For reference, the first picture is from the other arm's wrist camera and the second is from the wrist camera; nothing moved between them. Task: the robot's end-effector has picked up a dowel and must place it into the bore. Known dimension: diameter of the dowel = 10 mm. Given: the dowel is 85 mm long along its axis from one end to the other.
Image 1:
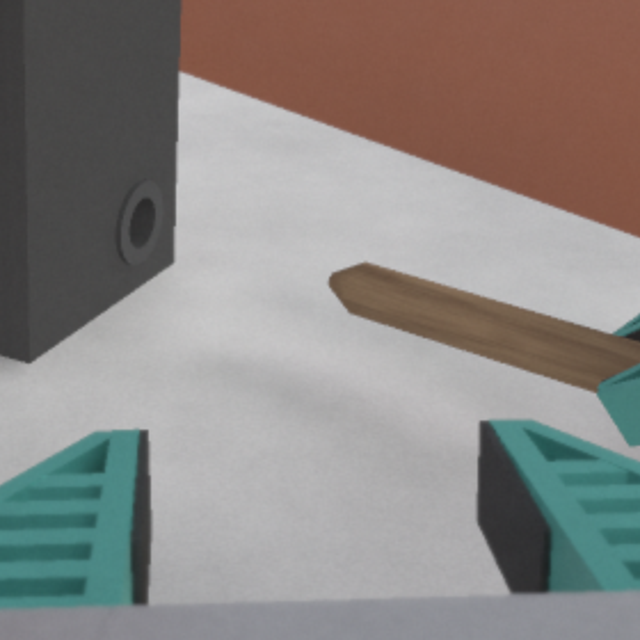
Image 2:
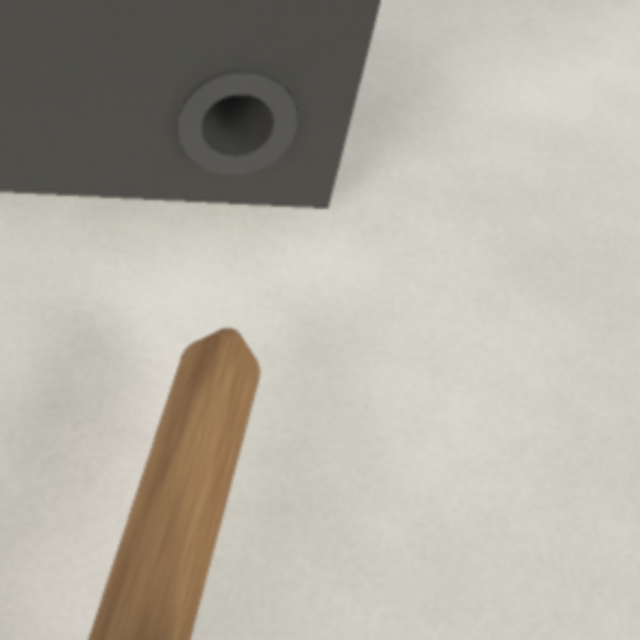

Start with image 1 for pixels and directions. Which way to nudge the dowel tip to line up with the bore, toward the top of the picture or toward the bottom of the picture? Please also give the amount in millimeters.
up, 2.7 mm
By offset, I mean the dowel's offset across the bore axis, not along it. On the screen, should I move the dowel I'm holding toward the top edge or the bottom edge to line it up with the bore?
top
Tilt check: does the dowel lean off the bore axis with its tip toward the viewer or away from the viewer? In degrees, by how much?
away, 13°
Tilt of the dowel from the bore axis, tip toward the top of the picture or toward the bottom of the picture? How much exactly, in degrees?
up, 4°
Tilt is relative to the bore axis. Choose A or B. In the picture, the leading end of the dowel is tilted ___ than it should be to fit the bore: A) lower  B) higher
B
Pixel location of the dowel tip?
[333, 280]
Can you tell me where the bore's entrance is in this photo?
[142, 223]
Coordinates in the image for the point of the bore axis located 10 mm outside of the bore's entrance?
[186, 232]
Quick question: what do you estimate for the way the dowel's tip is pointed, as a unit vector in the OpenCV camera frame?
[-0.77, -0.24, 0.59]
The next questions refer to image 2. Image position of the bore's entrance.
[237, 125]
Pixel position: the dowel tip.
[229, 337]
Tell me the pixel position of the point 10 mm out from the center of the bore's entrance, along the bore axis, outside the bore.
[239, 168]
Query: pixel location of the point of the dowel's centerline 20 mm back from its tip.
[196, 448]
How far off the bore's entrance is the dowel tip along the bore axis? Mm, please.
42.1 mm
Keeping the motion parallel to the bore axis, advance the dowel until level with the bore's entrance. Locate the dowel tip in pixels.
[220, 136]
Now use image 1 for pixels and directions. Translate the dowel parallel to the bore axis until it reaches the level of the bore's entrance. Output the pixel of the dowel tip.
[137, 235]
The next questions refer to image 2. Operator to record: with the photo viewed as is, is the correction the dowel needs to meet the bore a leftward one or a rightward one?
Rightward
